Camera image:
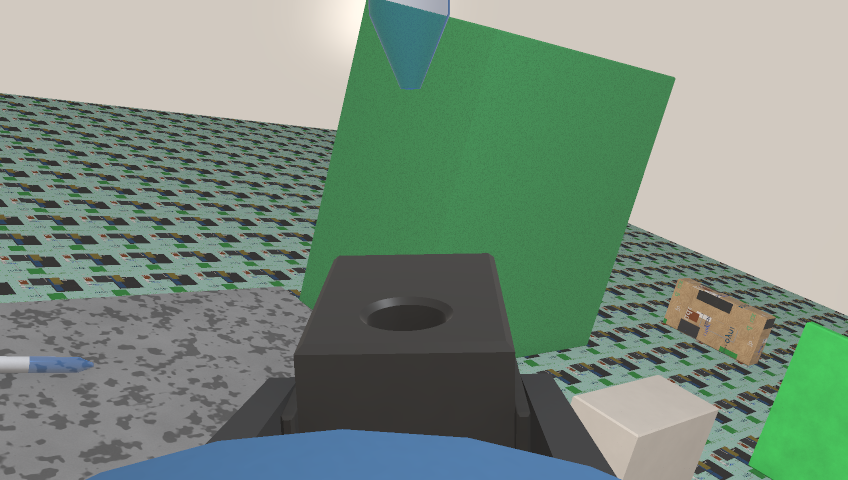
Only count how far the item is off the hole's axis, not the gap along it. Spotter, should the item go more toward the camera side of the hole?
Yes
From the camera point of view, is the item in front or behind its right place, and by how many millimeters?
Behind, 2.7 mm
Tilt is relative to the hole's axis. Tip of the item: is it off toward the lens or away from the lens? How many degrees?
Toward the lens, 2°
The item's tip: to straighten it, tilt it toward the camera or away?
Away, by 2°.
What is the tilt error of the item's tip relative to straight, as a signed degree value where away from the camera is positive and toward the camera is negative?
-2°
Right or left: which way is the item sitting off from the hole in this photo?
right
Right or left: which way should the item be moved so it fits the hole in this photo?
left
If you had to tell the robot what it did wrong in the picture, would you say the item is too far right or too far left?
I'd say it's too far right.
